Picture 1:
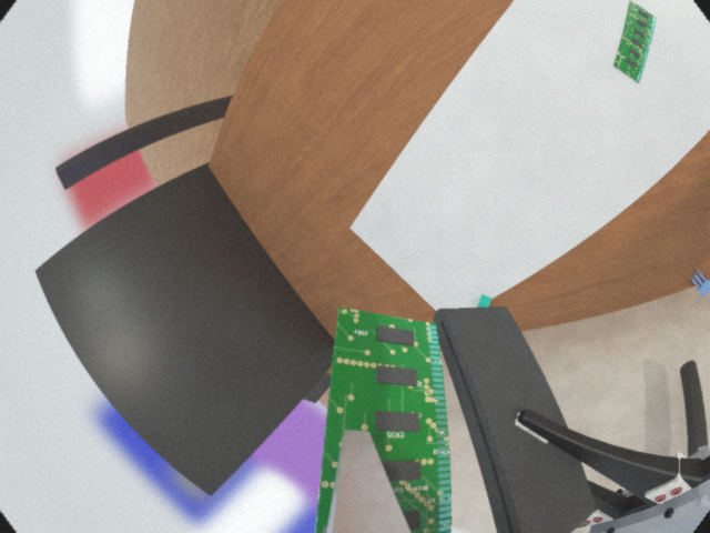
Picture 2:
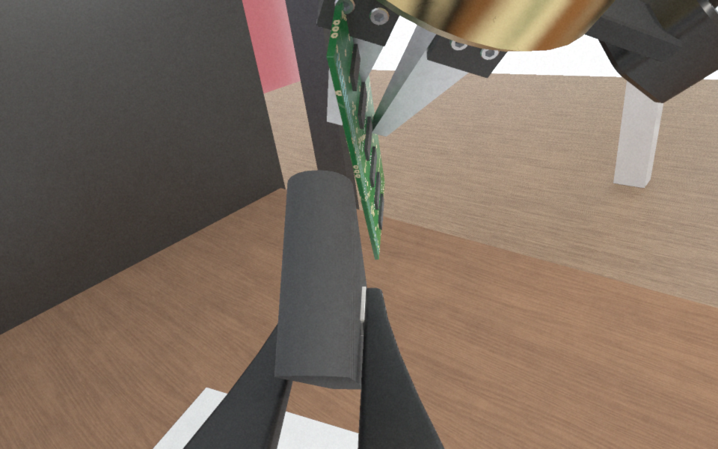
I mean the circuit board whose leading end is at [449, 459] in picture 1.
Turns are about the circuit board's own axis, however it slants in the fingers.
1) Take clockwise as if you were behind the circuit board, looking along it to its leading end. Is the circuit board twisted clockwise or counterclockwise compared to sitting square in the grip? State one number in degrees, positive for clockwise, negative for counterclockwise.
+26
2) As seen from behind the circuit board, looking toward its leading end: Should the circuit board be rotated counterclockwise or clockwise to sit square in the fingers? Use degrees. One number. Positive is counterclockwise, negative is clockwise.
+26
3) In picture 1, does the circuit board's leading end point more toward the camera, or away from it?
away
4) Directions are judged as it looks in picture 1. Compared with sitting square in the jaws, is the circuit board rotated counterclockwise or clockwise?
clockwise
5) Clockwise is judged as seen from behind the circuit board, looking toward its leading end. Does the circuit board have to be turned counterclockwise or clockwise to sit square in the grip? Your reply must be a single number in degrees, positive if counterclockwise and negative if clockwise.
+26
